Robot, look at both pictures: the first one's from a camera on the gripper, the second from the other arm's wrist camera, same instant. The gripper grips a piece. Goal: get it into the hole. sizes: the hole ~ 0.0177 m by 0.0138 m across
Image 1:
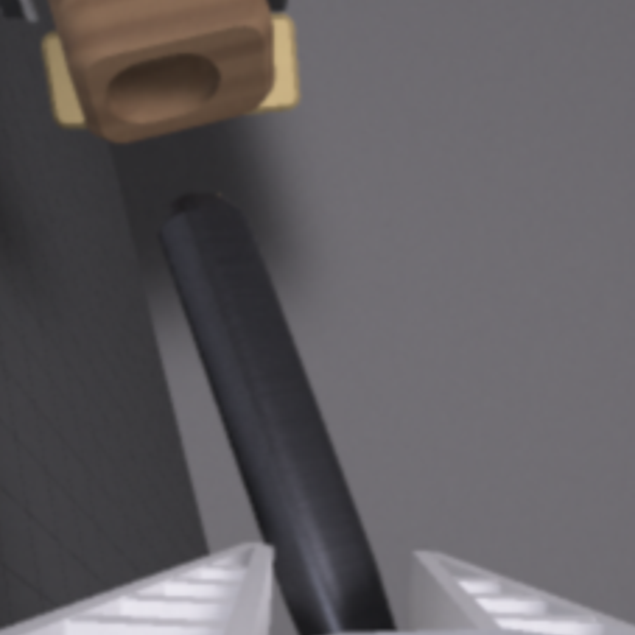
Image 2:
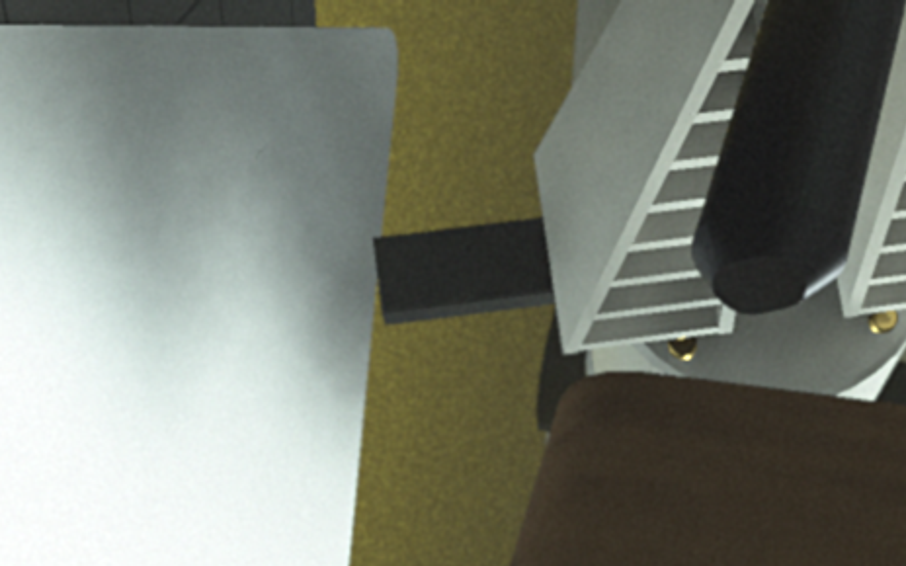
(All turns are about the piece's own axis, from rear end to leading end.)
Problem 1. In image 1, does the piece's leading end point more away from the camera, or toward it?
Away
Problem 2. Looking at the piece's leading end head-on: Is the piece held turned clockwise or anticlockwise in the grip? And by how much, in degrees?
Anticlockwise, 29°
